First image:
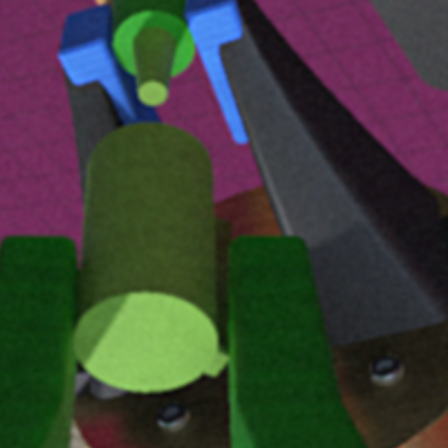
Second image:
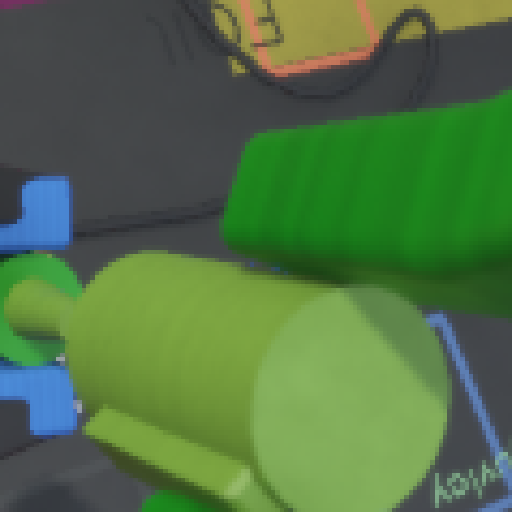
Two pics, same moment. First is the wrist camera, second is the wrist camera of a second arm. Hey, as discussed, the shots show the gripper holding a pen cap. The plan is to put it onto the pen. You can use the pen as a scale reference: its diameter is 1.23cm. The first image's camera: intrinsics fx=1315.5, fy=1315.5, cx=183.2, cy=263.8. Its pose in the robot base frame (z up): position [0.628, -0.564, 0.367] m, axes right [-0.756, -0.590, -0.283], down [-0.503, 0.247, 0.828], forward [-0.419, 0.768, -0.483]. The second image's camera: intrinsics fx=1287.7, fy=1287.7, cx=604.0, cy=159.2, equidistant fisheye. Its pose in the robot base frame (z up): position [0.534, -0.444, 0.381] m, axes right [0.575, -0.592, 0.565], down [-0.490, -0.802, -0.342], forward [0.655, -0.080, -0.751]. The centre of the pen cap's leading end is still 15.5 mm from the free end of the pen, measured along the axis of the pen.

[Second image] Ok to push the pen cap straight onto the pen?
Yes. It's lined up and straight, so slide it straight on.

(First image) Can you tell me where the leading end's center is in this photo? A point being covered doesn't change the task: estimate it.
[150, 170]

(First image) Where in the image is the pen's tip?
[152, 93]

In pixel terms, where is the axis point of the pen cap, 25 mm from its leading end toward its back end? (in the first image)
[146, 319]

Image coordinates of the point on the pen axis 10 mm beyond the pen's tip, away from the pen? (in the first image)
[151, 141]

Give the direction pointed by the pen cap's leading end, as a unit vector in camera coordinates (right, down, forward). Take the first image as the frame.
[0.00, -0.69, 0.73]

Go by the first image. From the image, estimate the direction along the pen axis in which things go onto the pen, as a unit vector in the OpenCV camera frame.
[0.00, -0.69, 0.73]

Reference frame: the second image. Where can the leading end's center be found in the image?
[150, 346]

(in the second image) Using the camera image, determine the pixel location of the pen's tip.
[76, 322]

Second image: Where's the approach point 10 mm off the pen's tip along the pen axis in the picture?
[122, 337]

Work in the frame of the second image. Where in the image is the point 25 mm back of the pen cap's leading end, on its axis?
[323, 397]

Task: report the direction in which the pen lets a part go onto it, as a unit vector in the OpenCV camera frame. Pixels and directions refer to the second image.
[-0.73, -0.02, 0.69]

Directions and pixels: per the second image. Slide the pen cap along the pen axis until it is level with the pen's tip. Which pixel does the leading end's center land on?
[75, 322]

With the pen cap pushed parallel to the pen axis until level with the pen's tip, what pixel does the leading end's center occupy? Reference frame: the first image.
[152, 94]

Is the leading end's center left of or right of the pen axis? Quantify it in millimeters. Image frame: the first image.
0 mm
